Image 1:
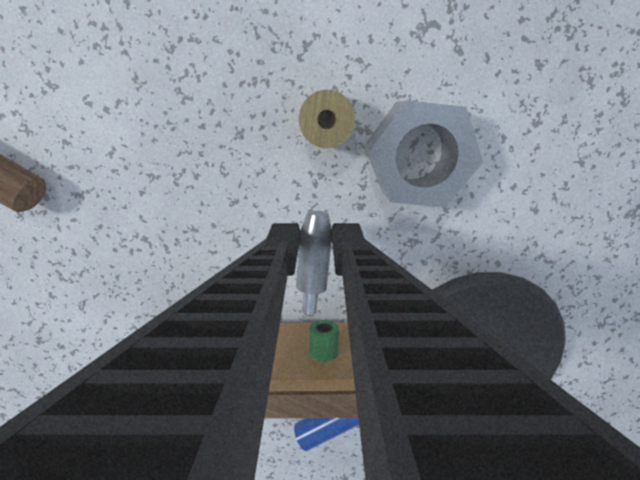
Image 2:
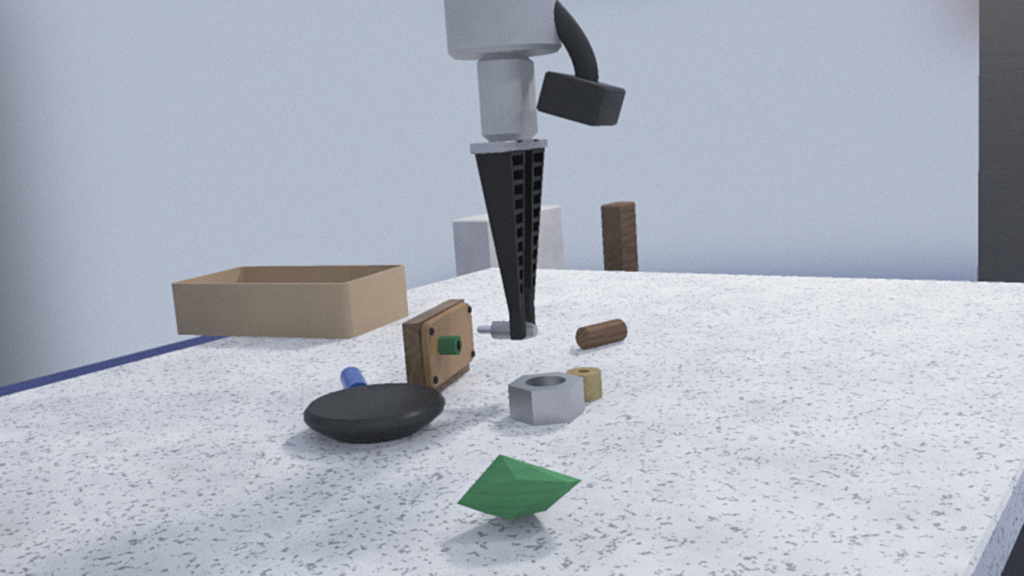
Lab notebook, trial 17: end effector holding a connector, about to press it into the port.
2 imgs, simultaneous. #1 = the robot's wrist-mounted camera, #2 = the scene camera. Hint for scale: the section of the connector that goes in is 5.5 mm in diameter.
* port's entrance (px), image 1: (324, 327)
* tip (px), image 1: (308, 313)
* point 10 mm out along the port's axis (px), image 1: (324, 306)
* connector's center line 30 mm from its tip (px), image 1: (315, 238)
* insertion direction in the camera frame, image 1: [0.00, 0.95, 0.33]
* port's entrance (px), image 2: (458, 345)
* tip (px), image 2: (478, 329)
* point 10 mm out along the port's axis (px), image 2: (473, 345)
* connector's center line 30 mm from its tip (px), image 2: (521, 330)
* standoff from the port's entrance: 12 mm
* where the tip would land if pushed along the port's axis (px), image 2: (460, 329)
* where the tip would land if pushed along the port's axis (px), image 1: (309, 340)

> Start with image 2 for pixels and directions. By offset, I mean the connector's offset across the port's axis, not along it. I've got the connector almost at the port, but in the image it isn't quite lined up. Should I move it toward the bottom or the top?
bottom

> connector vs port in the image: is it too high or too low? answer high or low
high

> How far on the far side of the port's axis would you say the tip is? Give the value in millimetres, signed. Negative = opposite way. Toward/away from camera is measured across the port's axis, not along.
4

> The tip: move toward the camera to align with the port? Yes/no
yes

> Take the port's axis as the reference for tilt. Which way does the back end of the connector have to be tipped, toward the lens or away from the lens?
Away from the lens

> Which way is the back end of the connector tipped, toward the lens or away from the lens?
Toward the lens
